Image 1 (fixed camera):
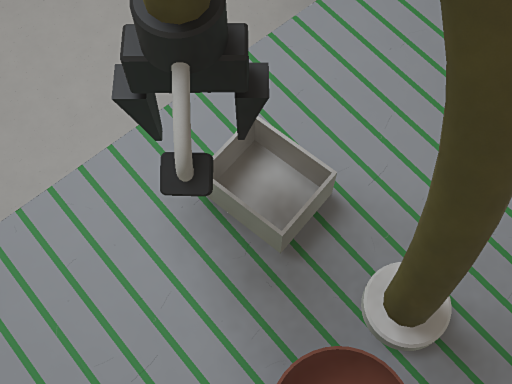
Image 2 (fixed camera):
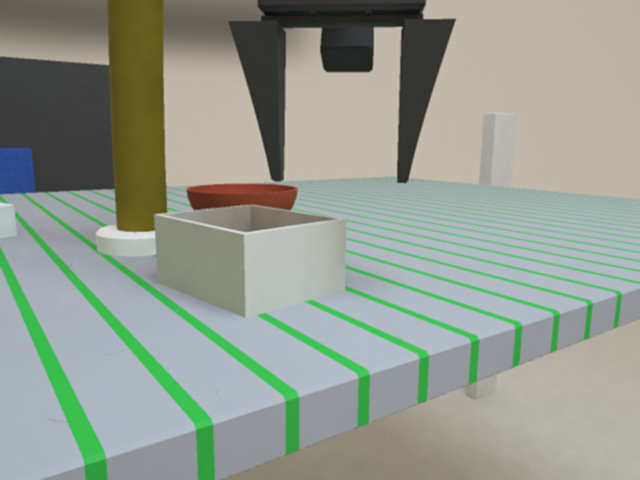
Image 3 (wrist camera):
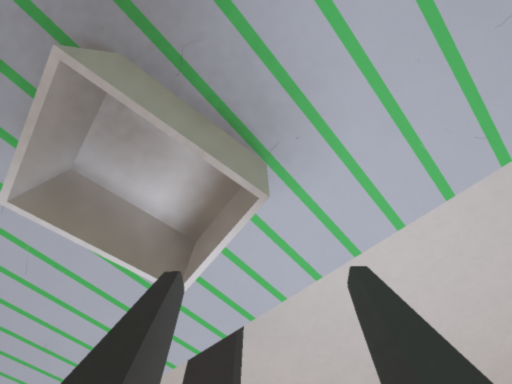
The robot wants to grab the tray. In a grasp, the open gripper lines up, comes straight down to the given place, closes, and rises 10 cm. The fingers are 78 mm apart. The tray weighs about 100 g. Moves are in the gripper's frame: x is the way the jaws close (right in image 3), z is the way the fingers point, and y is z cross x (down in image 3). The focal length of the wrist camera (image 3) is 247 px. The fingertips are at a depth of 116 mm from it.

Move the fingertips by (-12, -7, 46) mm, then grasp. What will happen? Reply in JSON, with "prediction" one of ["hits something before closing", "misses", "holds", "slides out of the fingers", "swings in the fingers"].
{"prediction": "holds"}

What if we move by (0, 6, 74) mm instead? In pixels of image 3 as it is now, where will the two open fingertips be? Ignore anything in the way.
(210, 212) and (314, 208)

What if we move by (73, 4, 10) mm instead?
(331, 266) and (487, 262)

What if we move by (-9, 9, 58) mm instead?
(195, 227) and (306, 224)

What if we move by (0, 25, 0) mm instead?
(191, 315) and (342, 311)

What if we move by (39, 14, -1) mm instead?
(264, 300) and (424, 296)

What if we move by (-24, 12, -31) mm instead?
(103, 363) and (306, 359)

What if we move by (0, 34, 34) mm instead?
(205, 279) and (324, 275)
